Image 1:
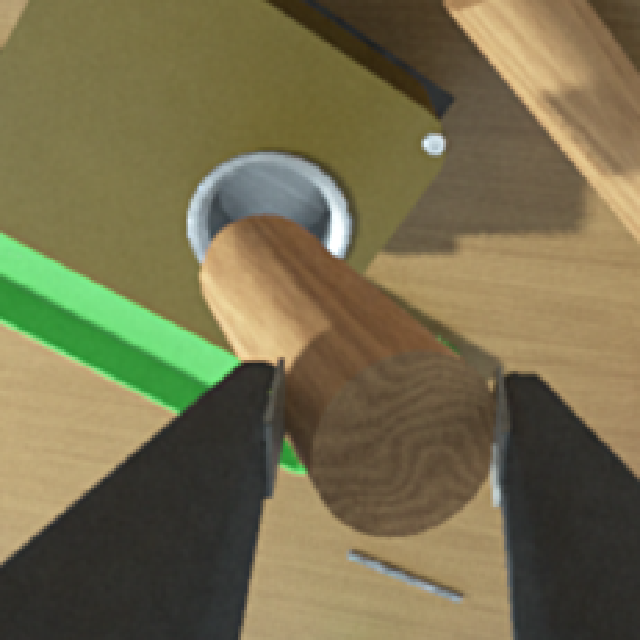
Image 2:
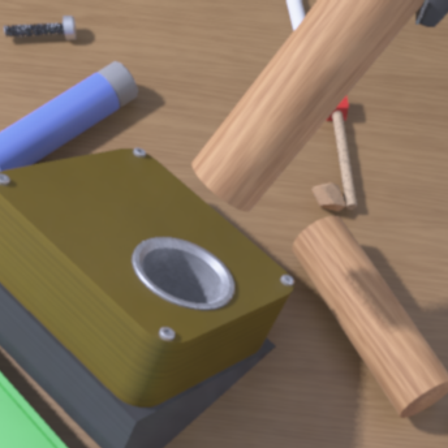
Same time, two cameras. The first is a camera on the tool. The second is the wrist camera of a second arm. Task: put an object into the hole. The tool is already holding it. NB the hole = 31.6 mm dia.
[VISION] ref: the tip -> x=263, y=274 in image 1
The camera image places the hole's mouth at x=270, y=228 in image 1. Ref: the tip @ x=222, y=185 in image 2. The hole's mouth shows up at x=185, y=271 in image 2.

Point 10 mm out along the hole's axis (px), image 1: x=268, y=245
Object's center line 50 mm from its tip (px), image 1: x=327, y=349
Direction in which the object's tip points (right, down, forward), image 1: [-0.37, -0.25, 0.90]
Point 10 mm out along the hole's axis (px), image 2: x=194, y=250
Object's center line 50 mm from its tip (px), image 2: x=314, y=71
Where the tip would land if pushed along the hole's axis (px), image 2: x=187, y=264
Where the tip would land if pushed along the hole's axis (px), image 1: x=270, y=210

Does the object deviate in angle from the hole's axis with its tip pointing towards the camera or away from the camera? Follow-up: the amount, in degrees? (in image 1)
Away, 12°

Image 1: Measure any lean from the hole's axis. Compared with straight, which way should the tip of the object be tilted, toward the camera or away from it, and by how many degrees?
Toward the camera, 12°

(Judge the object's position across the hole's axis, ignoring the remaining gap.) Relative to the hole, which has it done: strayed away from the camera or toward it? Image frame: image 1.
toward

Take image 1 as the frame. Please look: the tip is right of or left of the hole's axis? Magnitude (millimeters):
Left, 1 mm

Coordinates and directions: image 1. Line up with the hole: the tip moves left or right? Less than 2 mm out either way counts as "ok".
ok

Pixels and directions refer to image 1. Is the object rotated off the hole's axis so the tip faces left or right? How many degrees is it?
Left, 14°

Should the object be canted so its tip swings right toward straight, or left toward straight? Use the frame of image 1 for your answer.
Right
